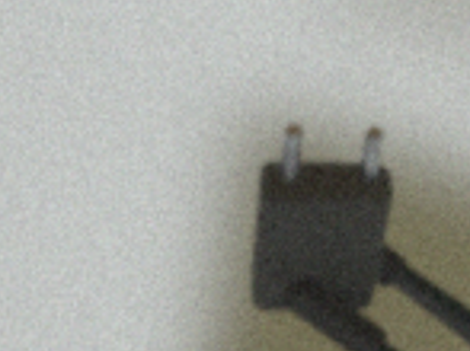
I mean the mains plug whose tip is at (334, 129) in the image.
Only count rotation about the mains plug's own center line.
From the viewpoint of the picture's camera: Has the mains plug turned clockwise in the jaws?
no
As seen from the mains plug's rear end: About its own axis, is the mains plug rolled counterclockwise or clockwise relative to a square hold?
clockwise
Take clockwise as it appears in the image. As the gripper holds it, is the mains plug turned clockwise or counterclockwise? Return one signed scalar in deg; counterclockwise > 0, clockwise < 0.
18
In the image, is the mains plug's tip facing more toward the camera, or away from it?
toward
